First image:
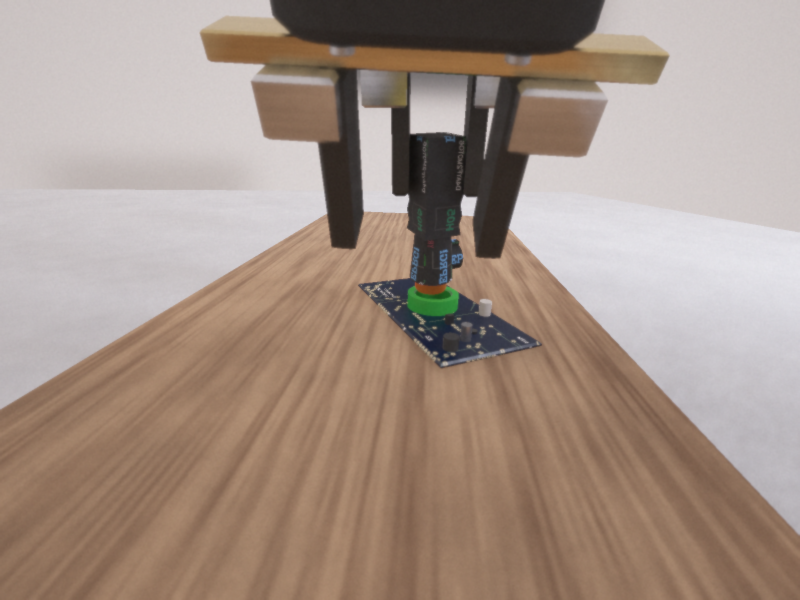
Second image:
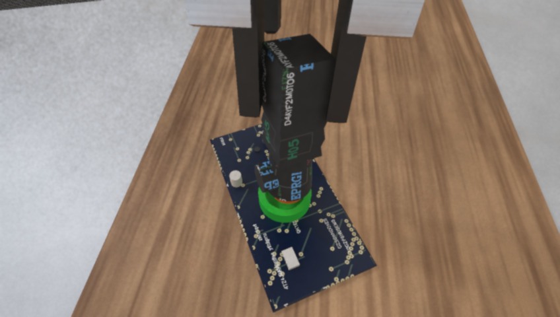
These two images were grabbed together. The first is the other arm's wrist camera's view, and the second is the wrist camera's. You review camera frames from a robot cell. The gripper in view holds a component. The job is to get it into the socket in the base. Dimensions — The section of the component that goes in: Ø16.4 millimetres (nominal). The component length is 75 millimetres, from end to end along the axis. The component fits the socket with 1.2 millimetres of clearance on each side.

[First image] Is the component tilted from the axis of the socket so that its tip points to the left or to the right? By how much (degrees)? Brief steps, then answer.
Tip at (430, 287)
50 mm back along its center line: (434, 191)
If it were straight, that would be at (436, 189)
The difference has a component of 1.4 px to the left
At about 2.12 px/mm, that's 1.4 / 2.12 = 0.7 mm
Its back end leans asin(0.7 / 50) = 1° that way, so its tip points to the right
Answer: 1° right
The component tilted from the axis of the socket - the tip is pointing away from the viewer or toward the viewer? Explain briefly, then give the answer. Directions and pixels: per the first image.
If it were straight, the component would be seen about 71° from end-on
It's seen about 63° from end-on
Its back end leans 71 - 63 = 8° toward the viewer, so its tip points away from the viewer
Answer: away
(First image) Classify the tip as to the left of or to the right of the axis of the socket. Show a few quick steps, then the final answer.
Tip at (430, 287), socket at (433, 292)
Gap along the axis ≈ 2.5 mm
Pushed straight in, it lands at (430, 291)
Its miss has a component of 3.0 px to the left
Scale that way ≈ 1.89 px/mm
Offset = 3.0 / 1.89 = 1.6 mm
Answer: left
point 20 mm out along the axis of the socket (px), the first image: (435, 255)
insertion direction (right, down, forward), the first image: [-0.03, 0.93, 0.37]
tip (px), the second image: (287, 190)
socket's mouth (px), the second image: (284, 191)
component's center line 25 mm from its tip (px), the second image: (290, 155)
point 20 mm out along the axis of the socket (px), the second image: (285, 169)
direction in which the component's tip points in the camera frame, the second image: [-0.03, 0.69, 0.73]
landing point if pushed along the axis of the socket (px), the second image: (287, 193)
